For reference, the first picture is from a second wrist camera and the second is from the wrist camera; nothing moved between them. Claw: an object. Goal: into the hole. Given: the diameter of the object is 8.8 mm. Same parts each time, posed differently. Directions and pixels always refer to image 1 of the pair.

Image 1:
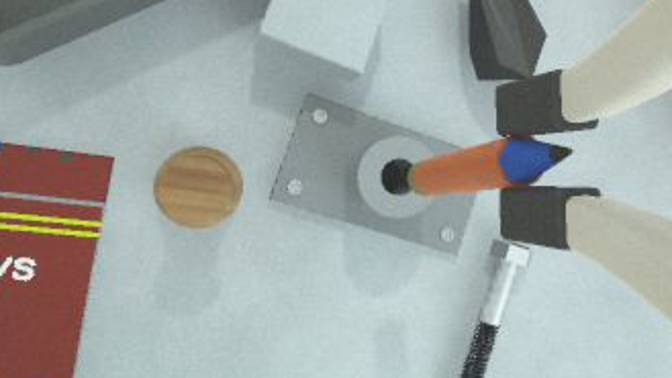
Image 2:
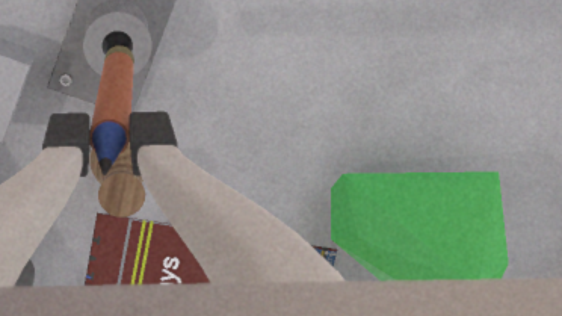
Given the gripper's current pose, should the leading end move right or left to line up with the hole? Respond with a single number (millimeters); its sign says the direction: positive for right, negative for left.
-1
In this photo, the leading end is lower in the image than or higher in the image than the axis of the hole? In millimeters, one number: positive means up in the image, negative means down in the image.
0
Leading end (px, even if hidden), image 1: (424, 178)

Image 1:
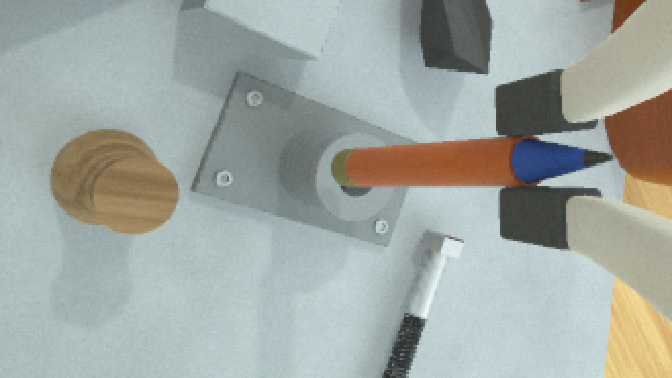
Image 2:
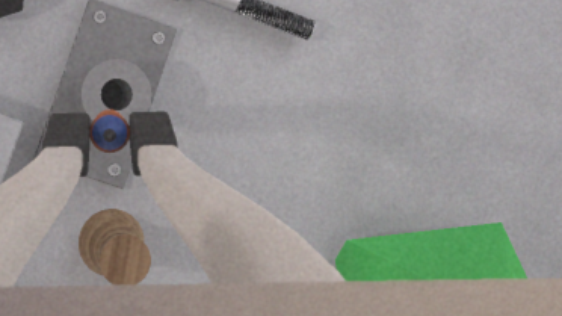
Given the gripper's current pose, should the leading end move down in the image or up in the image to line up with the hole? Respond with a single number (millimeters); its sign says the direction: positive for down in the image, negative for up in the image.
1
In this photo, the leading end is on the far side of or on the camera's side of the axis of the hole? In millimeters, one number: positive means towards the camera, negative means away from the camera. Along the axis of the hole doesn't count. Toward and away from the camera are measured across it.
10
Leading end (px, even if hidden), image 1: (346, 167)

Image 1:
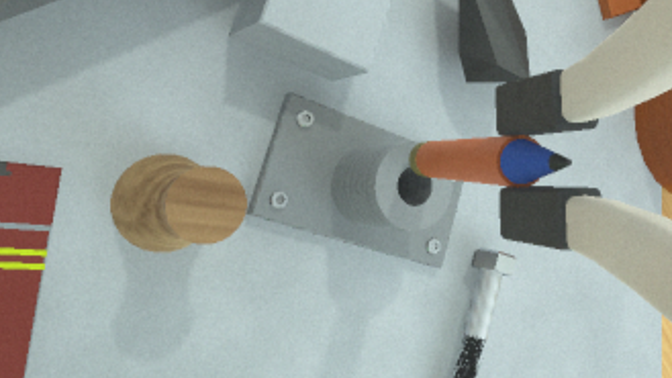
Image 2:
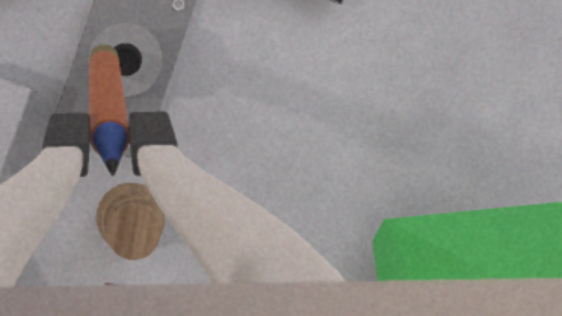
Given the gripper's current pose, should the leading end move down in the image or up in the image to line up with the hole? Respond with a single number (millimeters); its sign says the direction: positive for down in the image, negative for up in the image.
7
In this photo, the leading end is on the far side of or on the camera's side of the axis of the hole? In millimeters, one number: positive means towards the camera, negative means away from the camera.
0
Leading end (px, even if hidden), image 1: (425, 159)

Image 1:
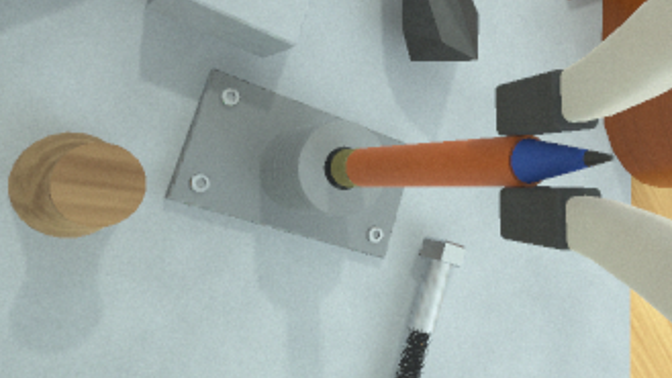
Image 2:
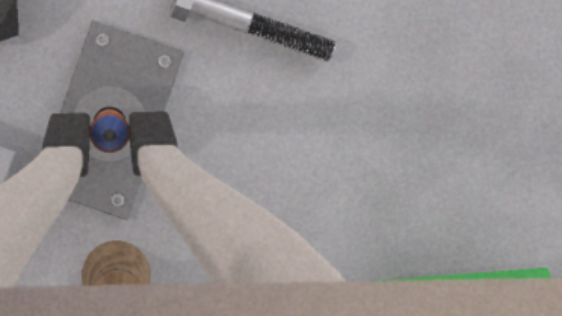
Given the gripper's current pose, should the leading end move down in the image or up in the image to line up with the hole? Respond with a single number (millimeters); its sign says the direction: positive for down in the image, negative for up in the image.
0
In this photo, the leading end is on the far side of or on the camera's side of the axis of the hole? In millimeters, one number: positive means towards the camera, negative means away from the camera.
0
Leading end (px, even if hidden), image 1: (346, 167)
